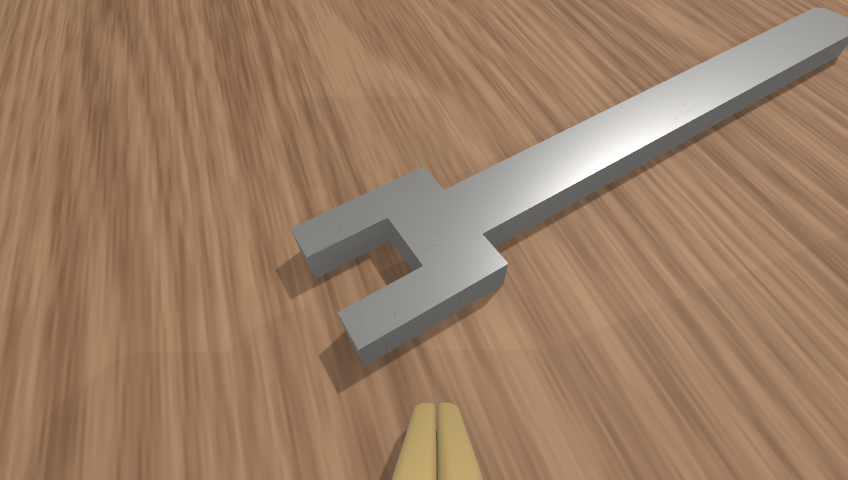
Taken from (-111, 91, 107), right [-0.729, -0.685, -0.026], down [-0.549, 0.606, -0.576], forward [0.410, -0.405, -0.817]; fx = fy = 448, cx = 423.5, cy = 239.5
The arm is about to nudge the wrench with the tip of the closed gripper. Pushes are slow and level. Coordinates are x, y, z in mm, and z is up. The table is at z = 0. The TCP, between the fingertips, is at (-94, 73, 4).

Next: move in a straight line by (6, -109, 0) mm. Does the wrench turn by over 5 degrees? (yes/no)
no
